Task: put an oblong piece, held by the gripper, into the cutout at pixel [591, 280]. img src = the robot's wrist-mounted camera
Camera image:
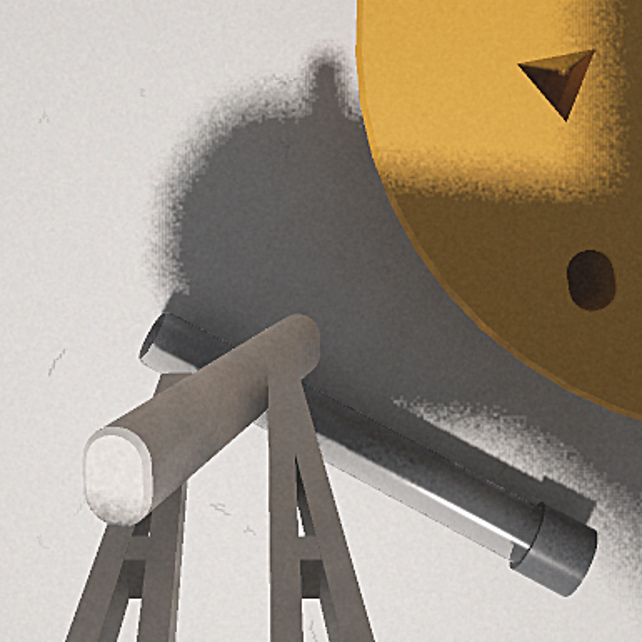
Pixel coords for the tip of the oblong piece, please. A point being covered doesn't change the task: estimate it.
(299, 343)
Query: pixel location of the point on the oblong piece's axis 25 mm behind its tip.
(254, 376)
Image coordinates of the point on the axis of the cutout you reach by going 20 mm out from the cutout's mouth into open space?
(615, 291)
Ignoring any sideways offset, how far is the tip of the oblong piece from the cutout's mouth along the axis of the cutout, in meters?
Unclear from nearly end-on: about 0.0000 to 0.0170 m. A side view would help.
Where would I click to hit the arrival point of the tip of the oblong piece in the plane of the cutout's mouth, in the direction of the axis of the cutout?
(306, 334)
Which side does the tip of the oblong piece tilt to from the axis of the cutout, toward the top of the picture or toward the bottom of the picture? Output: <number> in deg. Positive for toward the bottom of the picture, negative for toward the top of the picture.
-3
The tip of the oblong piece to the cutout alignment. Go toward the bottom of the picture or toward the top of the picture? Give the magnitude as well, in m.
0.0099 m up
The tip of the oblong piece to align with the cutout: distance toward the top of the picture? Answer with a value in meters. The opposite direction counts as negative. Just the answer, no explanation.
0.0099
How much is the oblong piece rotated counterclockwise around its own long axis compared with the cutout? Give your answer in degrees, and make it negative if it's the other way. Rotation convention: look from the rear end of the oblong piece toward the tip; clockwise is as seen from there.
-10
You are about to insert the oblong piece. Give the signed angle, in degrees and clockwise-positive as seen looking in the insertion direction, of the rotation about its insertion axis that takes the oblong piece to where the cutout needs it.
-10°
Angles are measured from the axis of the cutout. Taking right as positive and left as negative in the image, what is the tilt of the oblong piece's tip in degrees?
8°
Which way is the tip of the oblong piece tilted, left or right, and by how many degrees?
Right, 8 degrees
